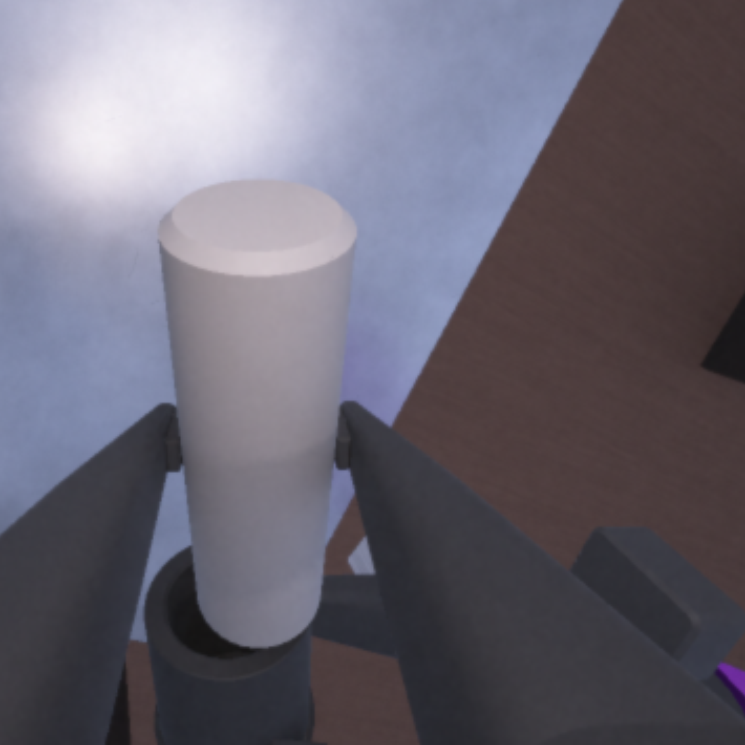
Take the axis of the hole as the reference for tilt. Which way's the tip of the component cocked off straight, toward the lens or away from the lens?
Away

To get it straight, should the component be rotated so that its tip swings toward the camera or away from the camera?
Toward the camera

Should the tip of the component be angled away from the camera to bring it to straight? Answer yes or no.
no

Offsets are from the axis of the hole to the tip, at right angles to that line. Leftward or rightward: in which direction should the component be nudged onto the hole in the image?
Leftward

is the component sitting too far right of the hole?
yes

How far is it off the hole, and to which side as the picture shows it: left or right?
6.7 mm to the right

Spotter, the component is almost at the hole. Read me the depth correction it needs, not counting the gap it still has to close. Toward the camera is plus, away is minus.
-3.8 mm

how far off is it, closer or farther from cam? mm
closer, 3.8 mm
